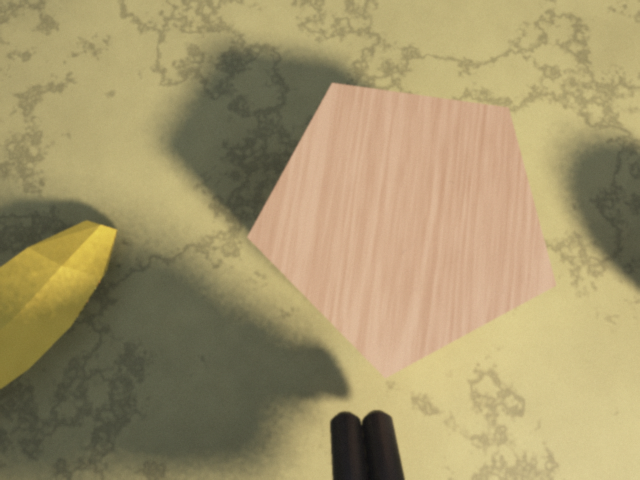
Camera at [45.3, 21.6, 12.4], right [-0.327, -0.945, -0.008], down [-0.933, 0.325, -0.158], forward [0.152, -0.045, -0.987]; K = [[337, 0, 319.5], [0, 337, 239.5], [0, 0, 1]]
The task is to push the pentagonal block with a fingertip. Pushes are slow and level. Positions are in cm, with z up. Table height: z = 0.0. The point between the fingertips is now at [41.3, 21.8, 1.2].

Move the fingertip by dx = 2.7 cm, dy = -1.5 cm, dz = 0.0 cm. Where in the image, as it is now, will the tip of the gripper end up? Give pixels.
[374, 320]

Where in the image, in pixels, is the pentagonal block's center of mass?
[389, 227]

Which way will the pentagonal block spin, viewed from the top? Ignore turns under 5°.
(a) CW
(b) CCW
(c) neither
c
